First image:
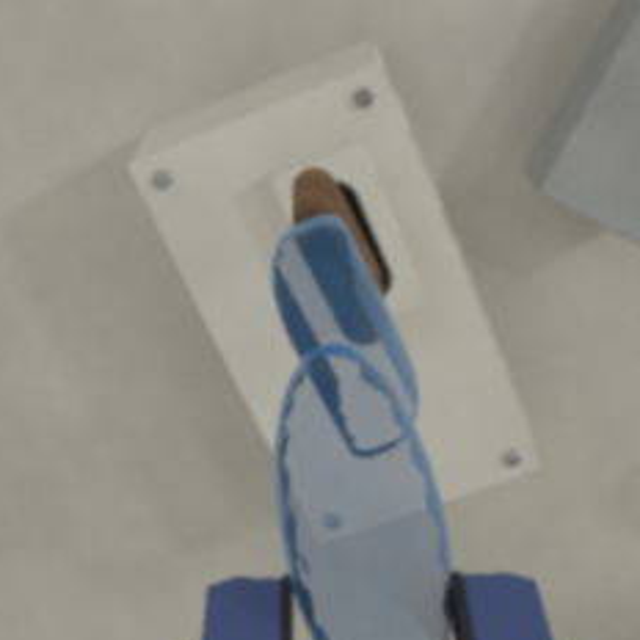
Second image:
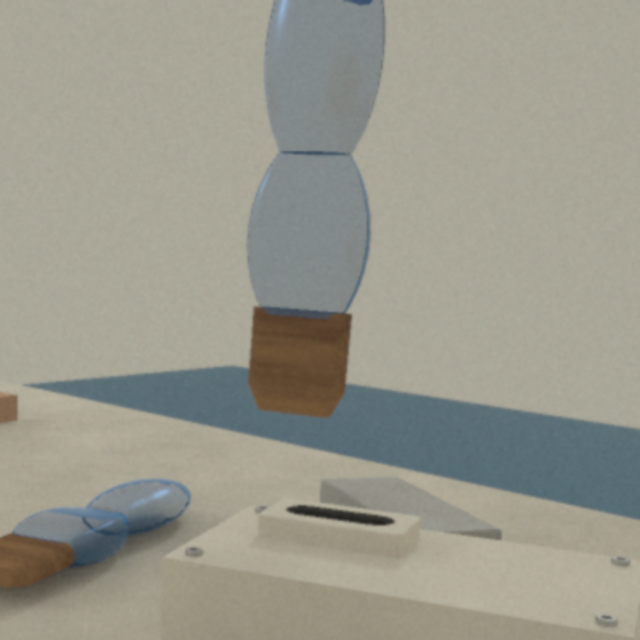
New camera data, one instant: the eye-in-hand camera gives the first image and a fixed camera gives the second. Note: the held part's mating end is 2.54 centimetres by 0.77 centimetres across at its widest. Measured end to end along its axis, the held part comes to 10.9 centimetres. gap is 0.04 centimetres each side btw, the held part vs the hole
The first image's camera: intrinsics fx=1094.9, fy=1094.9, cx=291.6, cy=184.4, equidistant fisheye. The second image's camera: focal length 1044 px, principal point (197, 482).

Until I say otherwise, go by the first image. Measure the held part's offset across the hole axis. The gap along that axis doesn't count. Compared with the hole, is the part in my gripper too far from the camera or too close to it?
It's too close to the camera.

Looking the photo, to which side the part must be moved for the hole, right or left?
Right

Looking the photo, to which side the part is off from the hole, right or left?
Left

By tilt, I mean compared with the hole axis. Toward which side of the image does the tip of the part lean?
Left

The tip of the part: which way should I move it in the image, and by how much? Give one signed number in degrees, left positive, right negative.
-2°

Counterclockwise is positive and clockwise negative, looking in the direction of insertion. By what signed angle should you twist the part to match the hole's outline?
-2°

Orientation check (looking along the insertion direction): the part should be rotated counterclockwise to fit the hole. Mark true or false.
False
